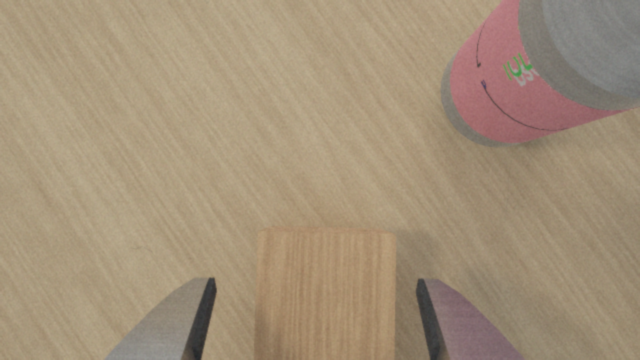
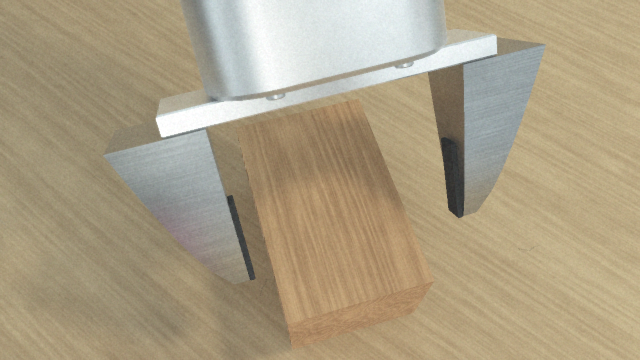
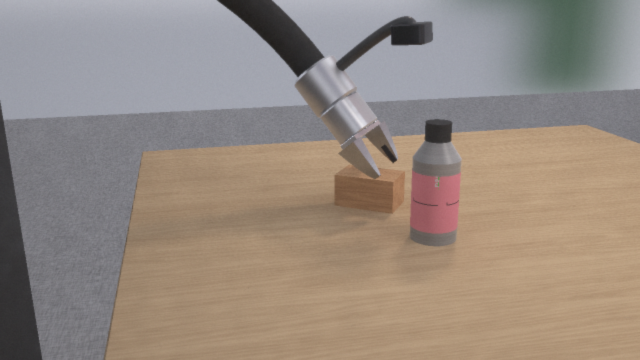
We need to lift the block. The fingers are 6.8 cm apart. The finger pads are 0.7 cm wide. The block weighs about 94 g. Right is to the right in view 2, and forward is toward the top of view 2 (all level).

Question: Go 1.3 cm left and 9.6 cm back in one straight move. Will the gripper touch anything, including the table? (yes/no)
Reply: yes
